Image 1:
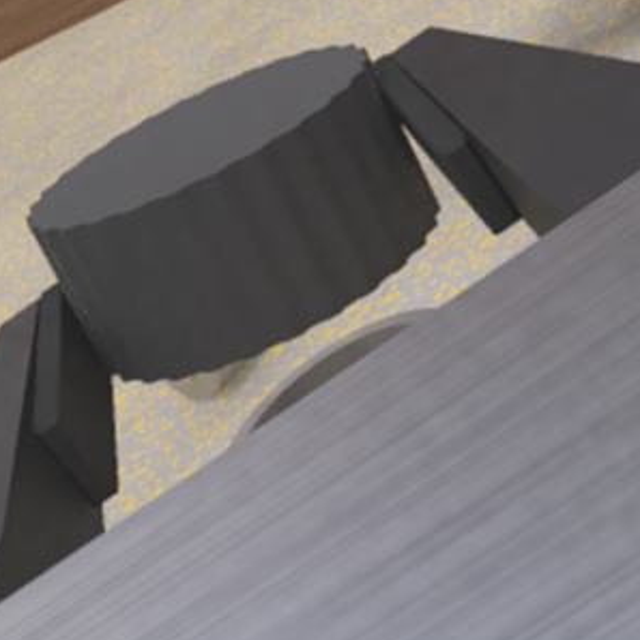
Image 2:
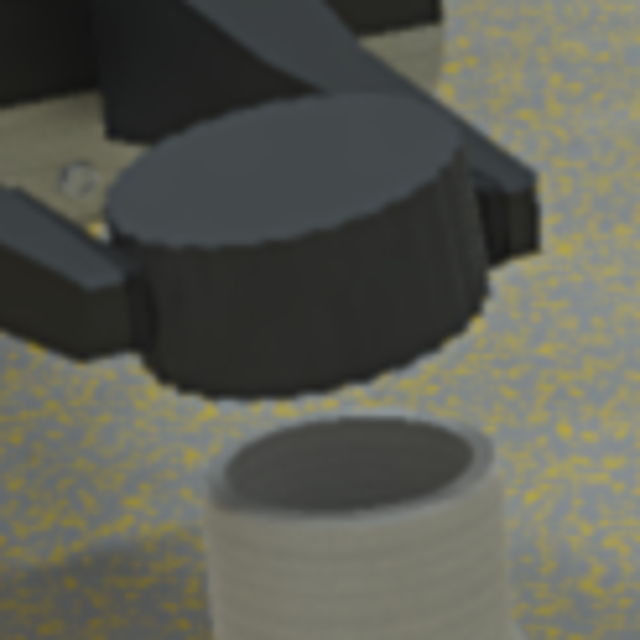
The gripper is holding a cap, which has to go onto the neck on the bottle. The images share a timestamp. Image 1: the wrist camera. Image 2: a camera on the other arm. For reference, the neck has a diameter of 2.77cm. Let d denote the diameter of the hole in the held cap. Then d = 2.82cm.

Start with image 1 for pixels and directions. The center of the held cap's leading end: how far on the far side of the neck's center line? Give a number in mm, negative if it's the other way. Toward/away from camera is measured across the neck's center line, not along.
-1.3

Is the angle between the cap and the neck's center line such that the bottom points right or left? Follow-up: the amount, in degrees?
left, 9°

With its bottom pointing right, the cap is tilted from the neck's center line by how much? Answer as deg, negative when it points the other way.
-9

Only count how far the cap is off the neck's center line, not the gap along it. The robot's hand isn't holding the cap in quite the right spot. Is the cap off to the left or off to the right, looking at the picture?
It's off to the right.

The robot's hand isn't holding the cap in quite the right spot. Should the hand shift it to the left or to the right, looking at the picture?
It should shift it to the left.

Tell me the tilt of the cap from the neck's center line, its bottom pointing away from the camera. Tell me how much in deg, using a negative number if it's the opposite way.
-1
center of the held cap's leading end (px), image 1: [269, 280]
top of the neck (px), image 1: [341, 404]
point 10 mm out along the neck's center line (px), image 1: [278, 320]
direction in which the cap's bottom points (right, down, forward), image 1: [0.44, 0.86, 0.24]
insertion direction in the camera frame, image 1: [0.57, 0.78, 0.25]
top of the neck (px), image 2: [348, 462]
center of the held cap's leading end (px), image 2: [314, 316]
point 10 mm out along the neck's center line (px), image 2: [339, 358]
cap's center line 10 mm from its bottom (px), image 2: [291, 214]
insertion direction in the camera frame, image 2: [0.02, 0.95, 0.30]
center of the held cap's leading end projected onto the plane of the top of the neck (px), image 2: [327, 462]
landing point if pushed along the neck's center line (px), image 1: [358, 400]
